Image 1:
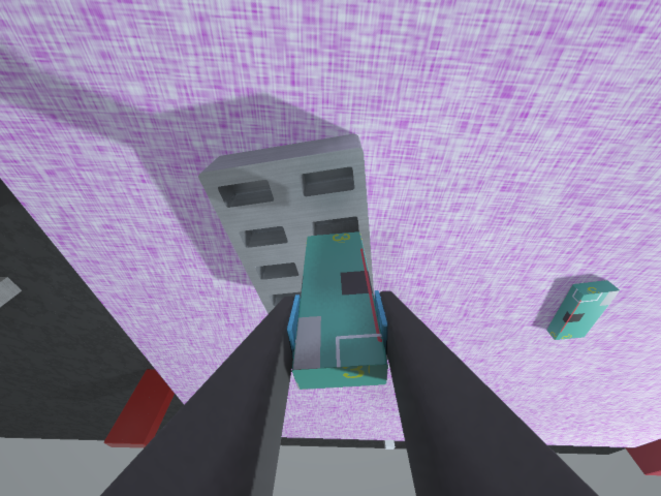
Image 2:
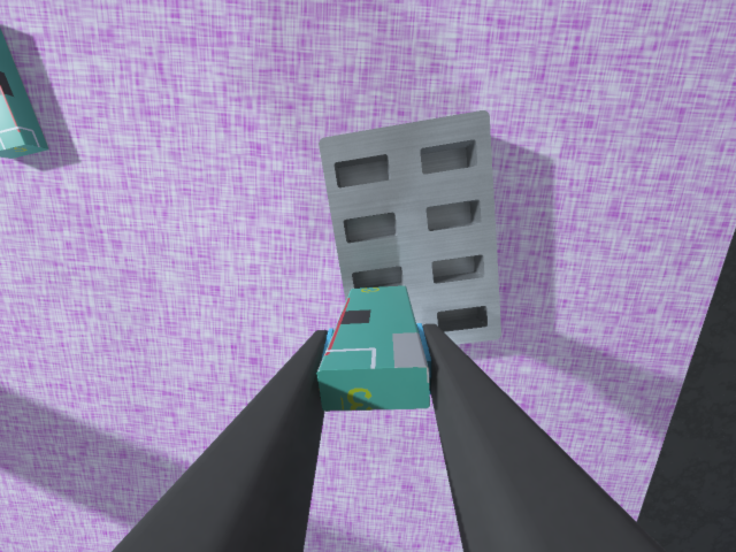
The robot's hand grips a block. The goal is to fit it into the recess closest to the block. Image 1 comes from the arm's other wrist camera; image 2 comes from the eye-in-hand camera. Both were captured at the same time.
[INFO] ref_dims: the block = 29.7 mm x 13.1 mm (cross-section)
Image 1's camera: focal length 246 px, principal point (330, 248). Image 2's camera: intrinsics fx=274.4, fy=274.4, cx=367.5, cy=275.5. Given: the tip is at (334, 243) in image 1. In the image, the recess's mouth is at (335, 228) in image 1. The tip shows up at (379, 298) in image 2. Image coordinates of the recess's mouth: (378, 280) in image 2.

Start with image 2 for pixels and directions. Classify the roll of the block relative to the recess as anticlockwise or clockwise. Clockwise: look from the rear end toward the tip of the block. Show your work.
Across its tip, its midline runs from (351, 300) to (407, 297)
Matched to the recess, that would run from (351, 302) to (406, 295)
So it's rolled about 4° clockwise
=> Clockwise
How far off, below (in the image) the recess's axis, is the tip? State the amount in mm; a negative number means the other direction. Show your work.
Tip at (379, 298), recess at (378, 280)
Gap along the axis ≈ 22.8 mm
Pushed straight in, it lands at (378, 288)
Its miss has a component of 7.9 px toward the bottom of the picture
Scale that way ≈ 1.59 px/mm
Offset = 7.9 / 1.59 = 5.0 mm
=> +5.0
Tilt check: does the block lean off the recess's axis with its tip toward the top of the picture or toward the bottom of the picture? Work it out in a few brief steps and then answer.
Tip at (379, 298)
50 mm back along its center line: (376, 344)
If it were straight, that would be at (379, 339)
The difference has a component of 5.5 px toward the bottom of the picture
At about 2.62 px/mm, that's 5.5 / 2.62 = 2.1 mm
Its rear end leans asin(2.1 / 50) = 2° that way, so its tip points toward the top of the picture
=> Up
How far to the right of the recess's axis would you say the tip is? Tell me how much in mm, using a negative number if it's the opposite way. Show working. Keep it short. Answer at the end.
Tip at (379, 298), recess at (378, 280)
Gap along the axis ≈ 22.8 mm
Pushed straight in, it lands at (378, 288)
Its miss has a component of 0.8 px to the right
Scale that way ≈ 1.64 px/mm
Offset = 0.8 / 1.64 = 0.5 mm
=> +0.5
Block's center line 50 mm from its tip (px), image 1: (337, 315)
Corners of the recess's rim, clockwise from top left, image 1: (309, 222), (357, 216), (359, 234), (314, 239)
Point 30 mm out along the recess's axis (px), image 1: (335, 258)
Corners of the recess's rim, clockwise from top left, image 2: (351, 272), (401, 265), (404, 288), (355, 294)
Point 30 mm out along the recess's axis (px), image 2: (378, 293)
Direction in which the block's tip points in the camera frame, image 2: [0.06, -0.25, 0.97]
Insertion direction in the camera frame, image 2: [0.03, -0.20, 0.98]
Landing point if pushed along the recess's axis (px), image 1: (334, 221)
